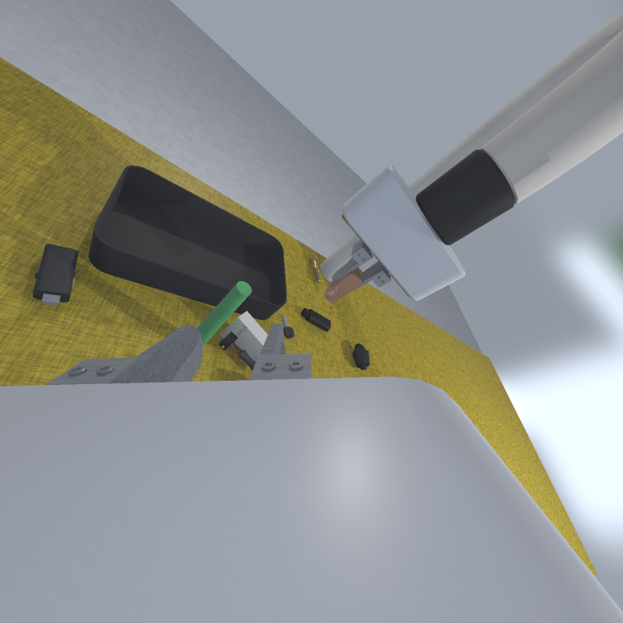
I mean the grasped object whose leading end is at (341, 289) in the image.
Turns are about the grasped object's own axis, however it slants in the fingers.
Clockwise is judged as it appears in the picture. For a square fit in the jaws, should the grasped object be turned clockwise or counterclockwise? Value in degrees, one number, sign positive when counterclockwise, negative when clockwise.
-4
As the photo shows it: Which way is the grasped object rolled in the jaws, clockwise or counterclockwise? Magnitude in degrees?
counterclockwise, 4°
